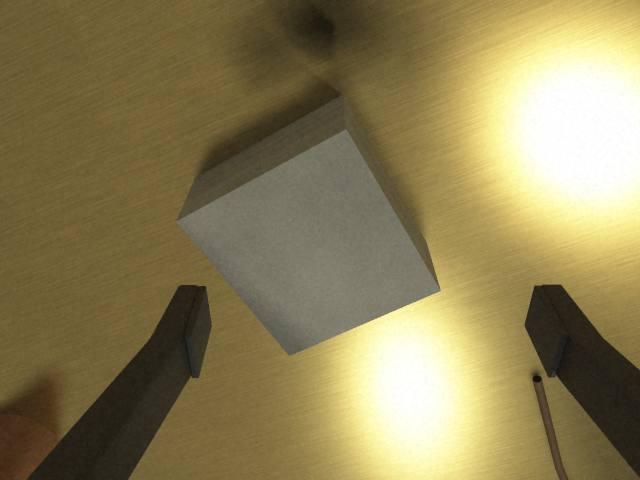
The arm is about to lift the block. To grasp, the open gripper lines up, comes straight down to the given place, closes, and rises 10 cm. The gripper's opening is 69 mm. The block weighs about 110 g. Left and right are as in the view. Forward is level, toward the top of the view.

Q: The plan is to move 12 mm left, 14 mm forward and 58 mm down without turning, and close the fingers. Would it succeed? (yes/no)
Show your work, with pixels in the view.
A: Open fingertips: (197, 142) and (434, 141)
Their height above the table: 27 mm
Way in: clear.
The fingers overlap it by 3 mm from their tips.
They meet a corner or a slope.
That's too steep for friction to hold.
Answer: no

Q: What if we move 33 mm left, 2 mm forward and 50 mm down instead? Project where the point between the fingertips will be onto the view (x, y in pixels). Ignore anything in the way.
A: (243, 189)

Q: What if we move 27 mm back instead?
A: (363, 393)
